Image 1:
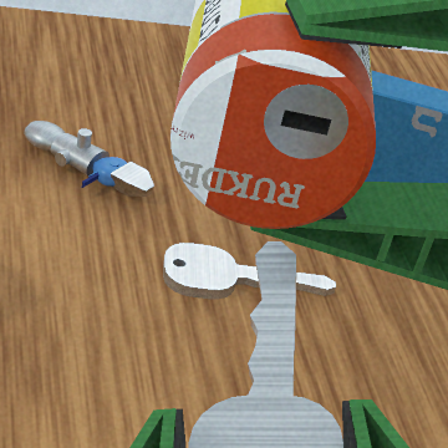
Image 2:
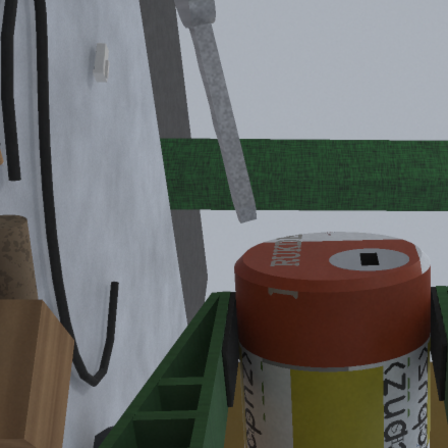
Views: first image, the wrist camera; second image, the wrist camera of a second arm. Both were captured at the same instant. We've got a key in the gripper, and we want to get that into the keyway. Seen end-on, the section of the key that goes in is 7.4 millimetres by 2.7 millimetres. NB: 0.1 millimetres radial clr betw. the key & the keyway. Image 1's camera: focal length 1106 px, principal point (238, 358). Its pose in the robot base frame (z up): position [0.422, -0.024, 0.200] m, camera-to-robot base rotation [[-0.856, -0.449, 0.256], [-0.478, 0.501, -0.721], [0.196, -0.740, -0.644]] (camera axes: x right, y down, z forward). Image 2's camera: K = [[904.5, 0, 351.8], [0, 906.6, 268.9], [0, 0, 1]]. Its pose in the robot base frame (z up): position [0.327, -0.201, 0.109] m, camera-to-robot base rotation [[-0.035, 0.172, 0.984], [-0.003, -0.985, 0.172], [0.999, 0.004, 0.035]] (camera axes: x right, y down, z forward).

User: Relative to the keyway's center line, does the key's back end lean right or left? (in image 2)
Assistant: Left

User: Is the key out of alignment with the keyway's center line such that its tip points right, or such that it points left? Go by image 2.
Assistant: Right

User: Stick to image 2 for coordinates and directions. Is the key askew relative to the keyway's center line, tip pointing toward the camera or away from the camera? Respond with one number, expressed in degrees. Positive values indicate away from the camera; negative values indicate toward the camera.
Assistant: 2

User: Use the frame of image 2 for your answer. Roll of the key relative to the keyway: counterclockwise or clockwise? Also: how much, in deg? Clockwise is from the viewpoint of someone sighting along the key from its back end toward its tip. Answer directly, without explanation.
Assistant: Counterclockwise, 15 degrees
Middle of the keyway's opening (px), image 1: (306, 122)
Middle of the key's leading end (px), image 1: (274, 246)
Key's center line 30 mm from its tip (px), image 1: (268, 395)
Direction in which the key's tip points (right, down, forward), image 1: [0.05, -0.80, 0.60]
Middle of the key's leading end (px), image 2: (247, 219)
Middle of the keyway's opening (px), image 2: (369, 259)
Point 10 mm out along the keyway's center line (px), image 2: (368, 200)
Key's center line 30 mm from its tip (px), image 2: (201, 34)
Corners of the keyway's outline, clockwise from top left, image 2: (359, 253), (376, 253), (379, 265), (361, 266)
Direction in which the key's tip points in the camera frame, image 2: [0.20, 0.93, 0.32]
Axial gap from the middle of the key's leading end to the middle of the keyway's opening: 7 mm
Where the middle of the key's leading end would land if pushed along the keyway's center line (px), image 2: (249, 261)
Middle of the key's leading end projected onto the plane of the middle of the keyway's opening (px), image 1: (275, 221)
